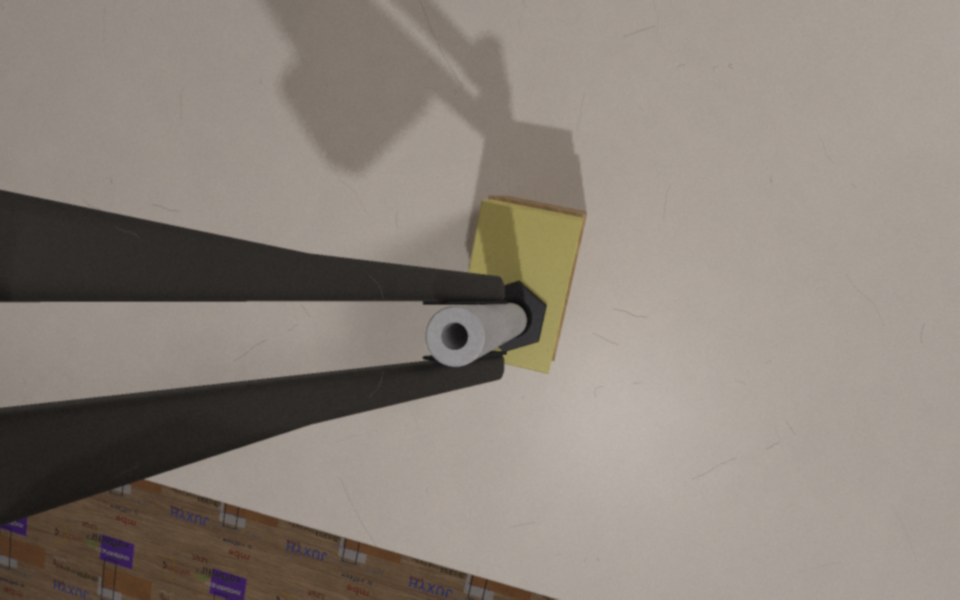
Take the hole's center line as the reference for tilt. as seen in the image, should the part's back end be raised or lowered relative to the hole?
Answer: it should be lowered.

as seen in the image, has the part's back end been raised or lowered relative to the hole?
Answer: it's been raised.
